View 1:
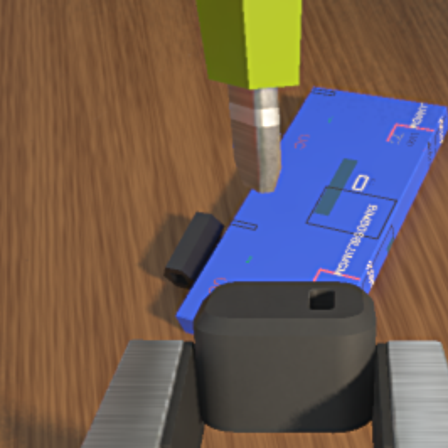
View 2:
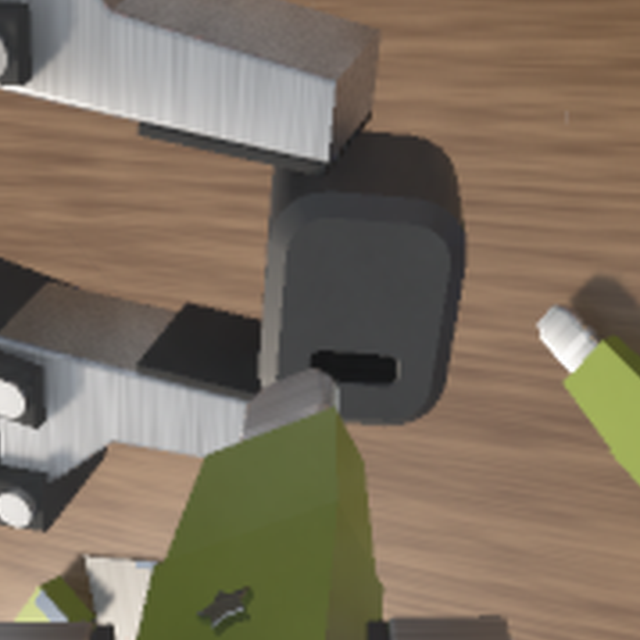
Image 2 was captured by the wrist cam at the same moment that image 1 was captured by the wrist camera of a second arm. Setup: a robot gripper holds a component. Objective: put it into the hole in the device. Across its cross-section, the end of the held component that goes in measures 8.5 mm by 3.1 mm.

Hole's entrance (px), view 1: x=321, y=298
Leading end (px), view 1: x=258, y=187
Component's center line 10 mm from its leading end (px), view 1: x=252, y=98
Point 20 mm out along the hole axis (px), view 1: x=321, y=147
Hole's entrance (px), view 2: x=354, y=368
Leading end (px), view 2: x=294, y=386
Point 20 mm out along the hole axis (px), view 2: x=357, y=486
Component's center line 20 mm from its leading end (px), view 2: x=276, y=516
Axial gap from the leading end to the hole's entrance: 0.016 m
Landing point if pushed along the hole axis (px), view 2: x=297, y=295
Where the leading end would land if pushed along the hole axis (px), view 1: x=263, y=314
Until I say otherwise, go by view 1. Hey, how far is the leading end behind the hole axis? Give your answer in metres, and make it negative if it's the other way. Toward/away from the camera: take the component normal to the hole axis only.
-0.006
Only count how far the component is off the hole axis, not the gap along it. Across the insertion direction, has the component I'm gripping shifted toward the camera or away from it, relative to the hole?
It has shifted toward the camera.
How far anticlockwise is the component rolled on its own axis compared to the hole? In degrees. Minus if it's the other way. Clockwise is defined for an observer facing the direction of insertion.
29.9
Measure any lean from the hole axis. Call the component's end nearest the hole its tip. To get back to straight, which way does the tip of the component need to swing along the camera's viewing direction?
Toward the camera
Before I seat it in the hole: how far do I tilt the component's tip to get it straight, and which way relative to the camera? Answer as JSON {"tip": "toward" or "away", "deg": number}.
{"tip": "toward", "deg": 3.3}
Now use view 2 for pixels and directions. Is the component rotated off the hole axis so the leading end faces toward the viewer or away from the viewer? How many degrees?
1.6° away
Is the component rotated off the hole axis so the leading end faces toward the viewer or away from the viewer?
Away
